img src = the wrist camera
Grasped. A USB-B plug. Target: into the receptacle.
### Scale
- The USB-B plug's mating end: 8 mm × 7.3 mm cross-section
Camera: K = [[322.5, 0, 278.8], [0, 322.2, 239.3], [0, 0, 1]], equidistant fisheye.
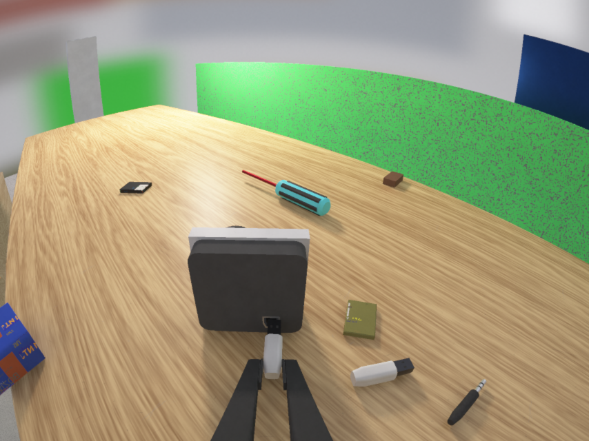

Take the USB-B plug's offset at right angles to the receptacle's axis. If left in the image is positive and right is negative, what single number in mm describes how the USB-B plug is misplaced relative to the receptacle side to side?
-2.1 mm
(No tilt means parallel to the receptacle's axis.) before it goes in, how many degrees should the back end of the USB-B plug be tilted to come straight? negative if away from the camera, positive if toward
+6°
